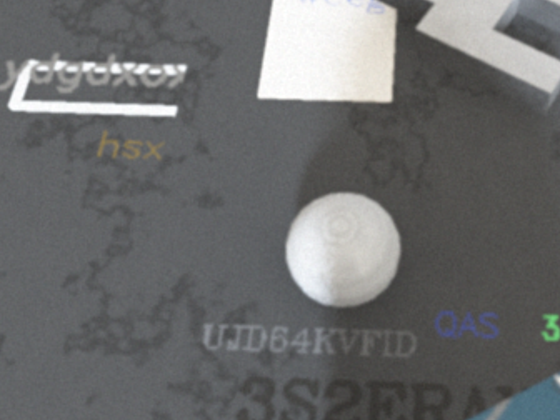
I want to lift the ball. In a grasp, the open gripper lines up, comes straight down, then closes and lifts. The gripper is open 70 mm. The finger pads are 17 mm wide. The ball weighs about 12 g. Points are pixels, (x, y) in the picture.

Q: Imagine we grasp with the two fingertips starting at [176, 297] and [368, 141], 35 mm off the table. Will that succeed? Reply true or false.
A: false
